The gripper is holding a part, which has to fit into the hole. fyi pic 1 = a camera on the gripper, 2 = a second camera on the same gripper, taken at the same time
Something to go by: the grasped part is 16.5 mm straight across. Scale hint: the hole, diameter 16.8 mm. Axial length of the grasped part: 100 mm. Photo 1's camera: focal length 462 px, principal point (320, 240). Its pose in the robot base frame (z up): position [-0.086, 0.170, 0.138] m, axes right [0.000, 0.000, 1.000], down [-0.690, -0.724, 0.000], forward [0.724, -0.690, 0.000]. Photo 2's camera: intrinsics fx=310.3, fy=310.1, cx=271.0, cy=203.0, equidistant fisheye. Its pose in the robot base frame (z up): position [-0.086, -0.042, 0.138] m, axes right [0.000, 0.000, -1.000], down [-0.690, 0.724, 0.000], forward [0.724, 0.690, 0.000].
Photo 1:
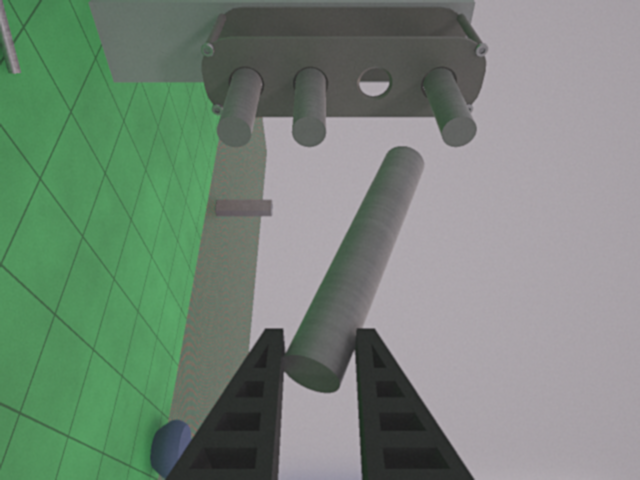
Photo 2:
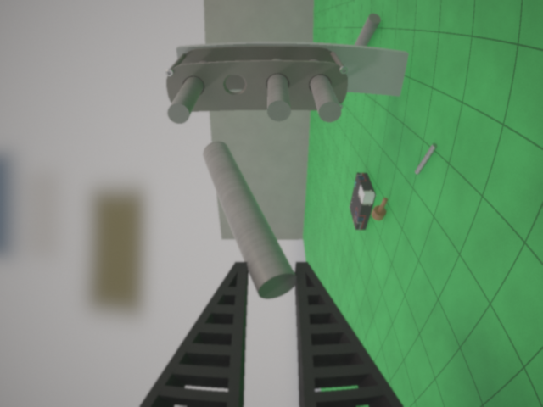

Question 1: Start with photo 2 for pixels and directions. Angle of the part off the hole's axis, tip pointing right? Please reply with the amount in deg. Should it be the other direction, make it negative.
-20

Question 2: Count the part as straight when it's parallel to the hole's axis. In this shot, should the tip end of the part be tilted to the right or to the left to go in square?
It should be tilted to the right.

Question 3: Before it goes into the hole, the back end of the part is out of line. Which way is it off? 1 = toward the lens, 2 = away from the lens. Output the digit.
1

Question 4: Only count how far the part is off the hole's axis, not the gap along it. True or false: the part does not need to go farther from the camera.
True

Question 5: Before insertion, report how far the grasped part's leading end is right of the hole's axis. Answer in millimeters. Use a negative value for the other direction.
-0.6
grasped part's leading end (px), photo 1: (404, 163)
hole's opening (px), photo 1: (374, 84)
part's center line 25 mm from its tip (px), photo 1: (387, 200)
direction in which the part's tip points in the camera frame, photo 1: [0.36, -0.66, 0.66]
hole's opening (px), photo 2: (234, 84)
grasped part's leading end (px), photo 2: (216, 153)
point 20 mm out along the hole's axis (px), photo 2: (232, 93)
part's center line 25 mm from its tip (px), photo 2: (226, 176)
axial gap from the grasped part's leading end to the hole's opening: 90.5 mm
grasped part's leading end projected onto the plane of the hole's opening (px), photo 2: (231, 93)
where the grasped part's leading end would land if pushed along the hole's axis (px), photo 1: (382, 68)
